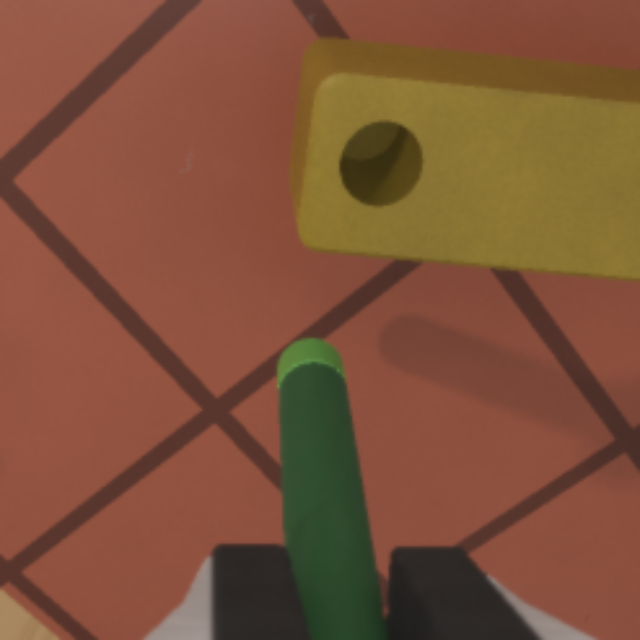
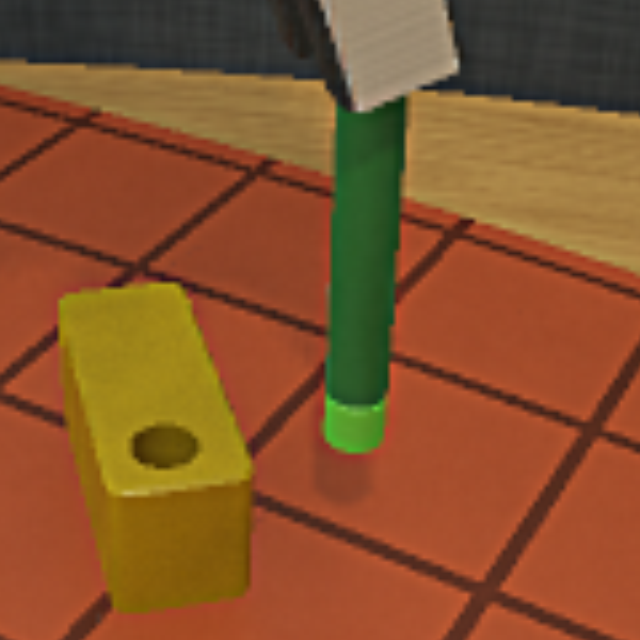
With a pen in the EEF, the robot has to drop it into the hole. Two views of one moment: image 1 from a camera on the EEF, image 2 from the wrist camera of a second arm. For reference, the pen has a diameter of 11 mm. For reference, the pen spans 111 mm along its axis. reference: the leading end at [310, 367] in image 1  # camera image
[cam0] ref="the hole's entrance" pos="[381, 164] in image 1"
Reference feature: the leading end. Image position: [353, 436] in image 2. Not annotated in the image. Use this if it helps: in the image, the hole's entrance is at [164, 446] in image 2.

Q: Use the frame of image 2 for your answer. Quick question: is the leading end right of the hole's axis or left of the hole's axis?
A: right
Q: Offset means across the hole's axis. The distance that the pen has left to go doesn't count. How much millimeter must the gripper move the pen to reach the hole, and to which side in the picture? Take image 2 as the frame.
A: 33.7 mm to the left
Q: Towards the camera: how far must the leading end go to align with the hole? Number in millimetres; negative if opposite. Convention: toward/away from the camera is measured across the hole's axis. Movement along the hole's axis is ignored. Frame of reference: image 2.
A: 2.8
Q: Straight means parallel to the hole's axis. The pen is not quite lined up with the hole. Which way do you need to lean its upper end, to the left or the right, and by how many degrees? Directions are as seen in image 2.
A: To the right, 2°
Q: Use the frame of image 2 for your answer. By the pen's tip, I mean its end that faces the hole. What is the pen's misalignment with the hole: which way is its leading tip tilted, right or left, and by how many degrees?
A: Right, 2 degrees
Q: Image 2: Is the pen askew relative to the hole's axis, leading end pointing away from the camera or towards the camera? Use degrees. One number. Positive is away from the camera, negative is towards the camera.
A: 2
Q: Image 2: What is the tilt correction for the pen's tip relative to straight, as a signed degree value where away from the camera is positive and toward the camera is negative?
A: -2°
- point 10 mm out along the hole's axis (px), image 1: [389, 183]
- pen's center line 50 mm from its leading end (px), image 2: [367, 198]
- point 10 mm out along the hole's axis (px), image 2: [164, 401]
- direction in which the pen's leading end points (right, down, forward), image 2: [0.03, 0.69, 0.73]
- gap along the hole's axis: 1.8 mm
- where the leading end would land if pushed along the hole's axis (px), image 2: [353, 444]
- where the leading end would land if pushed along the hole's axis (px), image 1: [309, 363]
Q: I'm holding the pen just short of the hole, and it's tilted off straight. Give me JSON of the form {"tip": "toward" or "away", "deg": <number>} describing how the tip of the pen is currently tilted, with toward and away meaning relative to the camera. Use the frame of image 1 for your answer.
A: {"tip": "away", "deg": 3}
